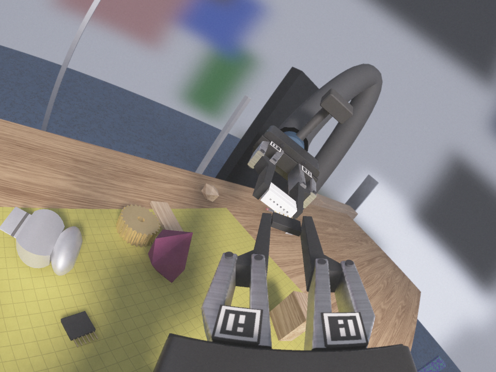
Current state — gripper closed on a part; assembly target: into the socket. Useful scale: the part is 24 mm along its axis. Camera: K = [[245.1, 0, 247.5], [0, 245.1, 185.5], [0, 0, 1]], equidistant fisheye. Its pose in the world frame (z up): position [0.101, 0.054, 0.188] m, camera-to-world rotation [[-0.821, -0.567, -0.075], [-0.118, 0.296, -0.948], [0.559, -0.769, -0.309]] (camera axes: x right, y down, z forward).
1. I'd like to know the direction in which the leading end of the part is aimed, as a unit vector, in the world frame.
[0.00, -1.00, 0.02]

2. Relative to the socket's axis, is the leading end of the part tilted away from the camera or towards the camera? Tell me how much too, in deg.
0°

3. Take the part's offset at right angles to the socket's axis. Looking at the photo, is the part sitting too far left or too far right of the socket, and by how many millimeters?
Too far right, 5 mm

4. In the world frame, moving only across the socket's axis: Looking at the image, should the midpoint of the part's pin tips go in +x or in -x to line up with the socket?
+x

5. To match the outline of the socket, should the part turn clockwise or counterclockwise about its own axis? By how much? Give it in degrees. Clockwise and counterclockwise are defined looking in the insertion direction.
18° clockwise

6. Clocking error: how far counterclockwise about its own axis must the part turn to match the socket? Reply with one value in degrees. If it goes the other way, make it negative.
-18

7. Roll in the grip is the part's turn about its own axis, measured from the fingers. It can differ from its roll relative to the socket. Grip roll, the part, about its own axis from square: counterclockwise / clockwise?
Clockwise

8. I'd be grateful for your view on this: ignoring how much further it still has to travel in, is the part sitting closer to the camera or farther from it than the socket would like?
farther

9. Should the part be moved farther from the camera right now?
No

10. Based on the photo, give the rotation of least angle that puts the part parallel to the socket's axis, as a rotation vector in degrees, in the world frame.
[0, 0, 0]

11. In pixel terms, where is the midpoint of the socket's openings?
(278, 205)

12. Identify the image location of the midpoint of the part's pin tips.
(285, 215)

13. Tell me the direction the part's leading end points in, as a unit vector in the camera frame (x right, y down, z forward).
[0.13, -0.31, 0.94]

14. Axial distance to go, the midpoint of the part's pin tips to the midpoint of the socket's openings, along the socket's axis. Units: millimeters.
8 mm

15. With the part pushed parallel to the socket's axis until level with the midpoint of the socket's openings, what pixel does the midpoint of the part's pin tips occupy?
(285, 211)

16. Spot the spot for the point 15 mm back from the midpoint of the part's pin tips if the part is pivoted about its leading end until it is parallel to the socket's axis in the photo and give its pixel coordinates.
(285, 223)
